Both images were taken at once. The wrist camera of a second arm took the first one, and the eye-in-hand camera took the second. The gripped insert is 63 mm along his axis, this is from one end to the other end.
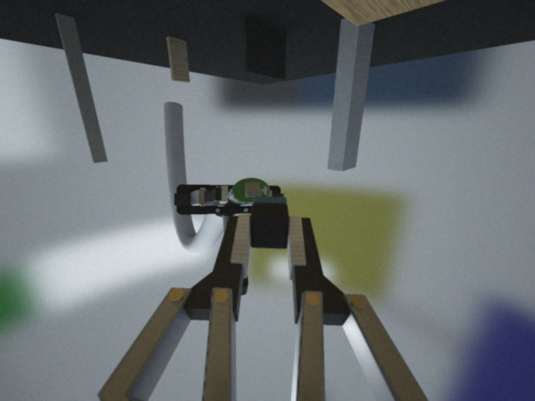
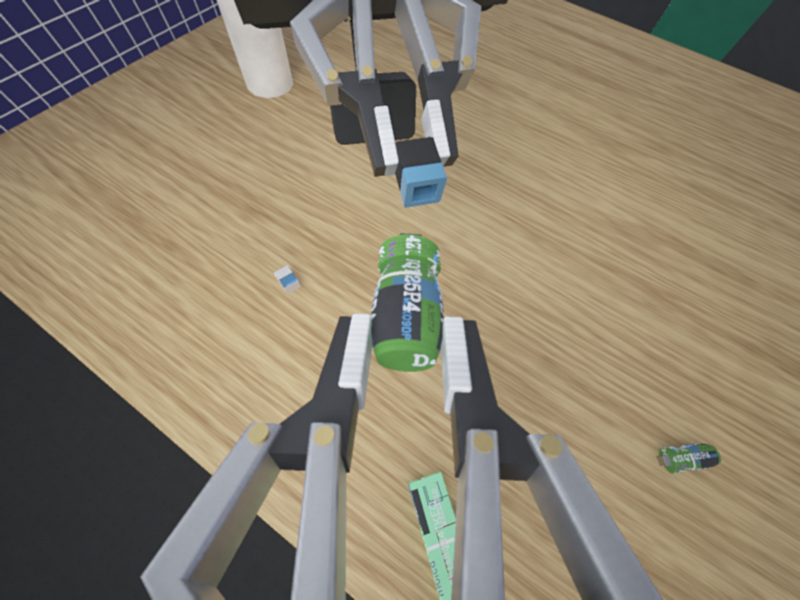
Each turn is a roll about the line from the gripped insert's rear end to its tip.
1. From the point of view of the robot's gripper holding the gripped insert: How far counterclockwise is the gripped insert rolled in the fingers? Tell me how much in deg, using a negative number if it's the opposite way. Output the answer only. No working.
-2.8
